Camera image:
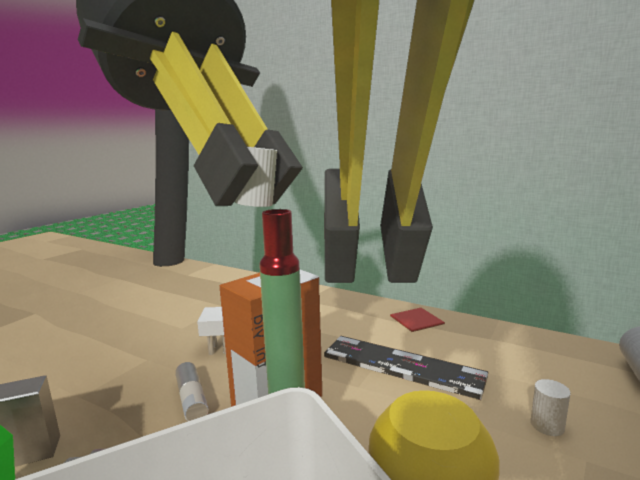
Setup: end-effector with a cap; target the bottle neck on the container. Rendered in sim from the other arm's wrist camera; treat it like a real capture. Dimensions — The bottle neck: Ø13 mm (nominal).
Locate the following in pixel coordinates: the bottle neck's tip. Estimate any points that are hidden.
x=276, y=211
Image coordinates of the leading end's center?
x=253, y=203
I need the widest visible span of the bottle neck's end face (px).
30
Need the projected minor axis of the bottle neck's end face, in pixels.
6
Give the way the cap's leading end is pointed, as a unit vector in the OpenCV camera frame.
[-0.11, 0.97, 0.22]
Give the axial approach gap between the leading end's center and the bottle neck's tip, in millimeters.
2.0
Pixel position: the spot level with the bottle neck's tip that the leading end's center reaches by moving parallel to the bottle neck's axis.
x=253, y=207
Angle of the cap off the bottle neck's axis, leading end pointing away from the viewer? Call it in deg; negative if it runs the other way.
-2
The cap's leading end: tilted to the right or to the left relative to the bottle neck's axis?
Left
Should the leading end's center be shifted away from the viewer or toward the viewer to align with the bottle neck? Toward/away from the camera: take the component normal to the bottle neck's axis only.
Toward
